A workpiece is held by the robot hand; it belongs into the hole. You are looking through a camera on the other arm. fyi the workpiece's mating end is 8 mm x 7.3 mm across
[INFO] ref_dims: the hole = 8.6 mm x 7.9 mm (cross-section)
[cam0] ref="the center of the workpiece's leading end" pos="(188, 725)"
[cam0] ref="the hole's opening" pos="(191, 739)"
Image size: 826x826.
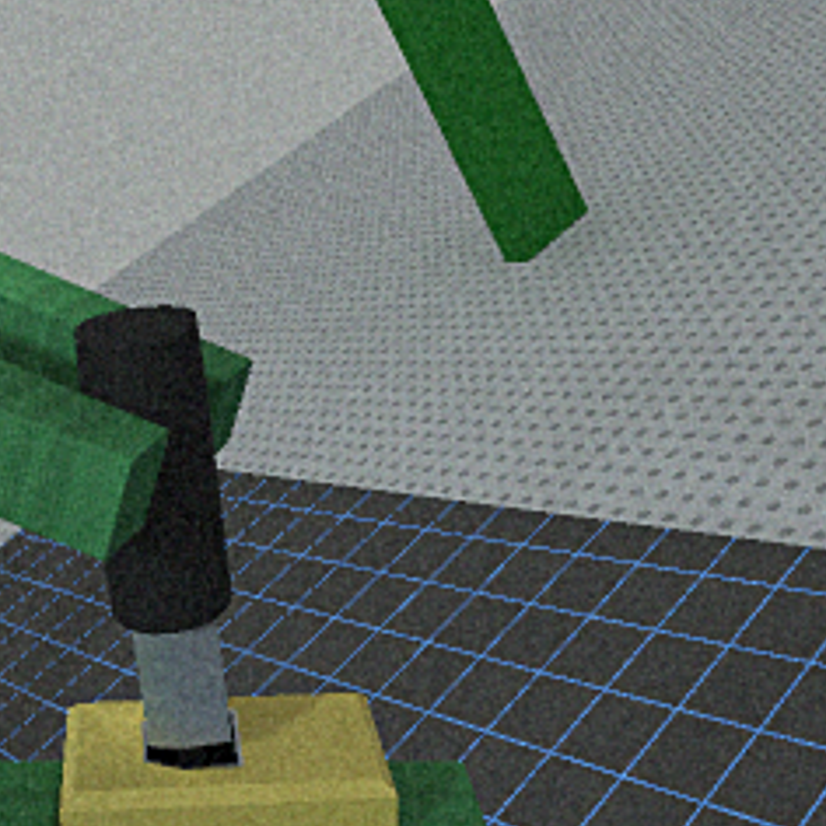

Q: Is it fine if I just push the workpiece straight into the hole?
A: Not yet. Swing the workpiece's rear end 7 degrees right, pivoting on its tip. Then slide it straight in.
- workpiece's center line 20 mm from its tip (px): (161, 516)
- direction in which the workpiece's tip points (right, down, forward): [0.11, 0.97, 0.20]
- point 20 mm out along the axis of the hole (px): (190, 531)
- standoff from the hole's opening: 1.5 mm
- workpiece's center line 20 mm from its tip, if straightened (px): (187, 515)
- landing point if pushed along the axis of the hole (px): (188, 739)
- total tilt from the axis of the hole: 7 degrees
